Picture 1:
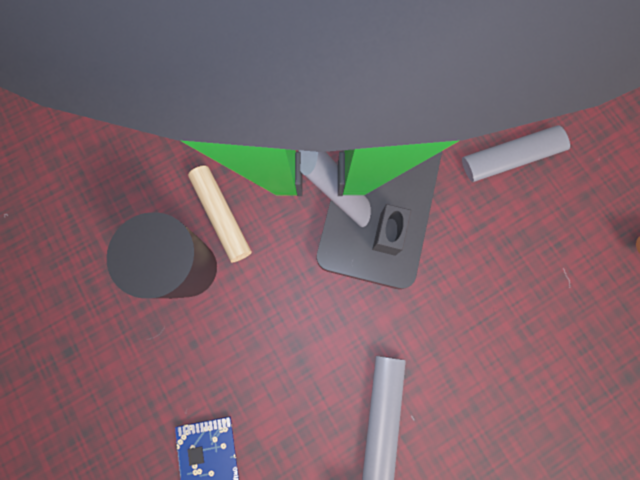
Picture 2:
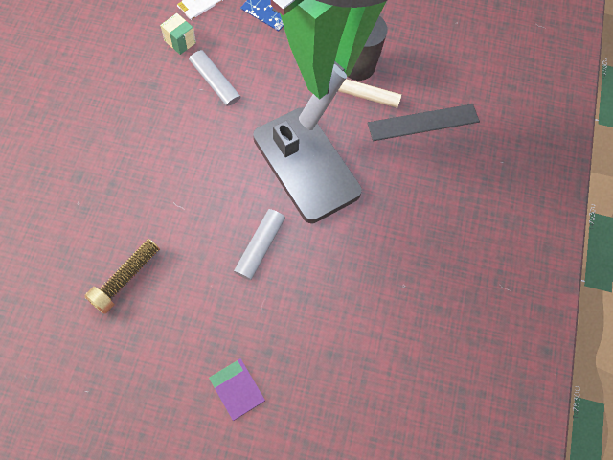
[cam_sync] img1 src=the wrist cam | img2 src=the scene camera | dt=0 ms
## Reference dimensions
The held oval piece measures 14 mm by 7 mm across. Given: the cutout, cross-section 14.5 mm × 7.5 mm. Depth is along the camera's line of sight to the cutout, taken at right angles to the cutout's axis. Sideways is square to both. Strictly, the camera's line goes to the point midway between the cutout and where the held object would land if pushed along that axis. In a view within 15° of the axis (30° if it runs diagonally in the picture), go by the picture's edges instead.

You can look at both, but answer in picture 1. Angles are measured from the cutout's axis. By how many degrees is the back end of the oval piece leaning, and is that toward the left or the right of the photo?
25°, toward the left.
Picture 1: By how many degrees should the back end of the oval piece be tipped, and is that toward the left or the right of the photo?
25°, toward the right.
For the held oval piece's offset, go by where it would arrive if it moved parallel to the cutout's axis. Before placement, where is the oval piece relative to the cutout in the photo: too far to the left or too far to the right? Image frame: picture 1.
It's too far to the left.
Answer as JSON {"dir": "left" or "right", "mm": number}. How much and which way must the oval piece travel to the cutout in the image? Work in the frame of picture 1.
{"dir": "right", "mm": 15.1}
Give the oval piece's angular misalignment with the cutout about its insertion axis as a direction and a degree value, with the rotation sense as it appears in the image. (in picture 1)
anticlockwise 14 deg
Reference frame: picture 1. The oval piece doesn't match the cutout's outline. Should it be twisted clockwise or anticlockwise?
clockwise
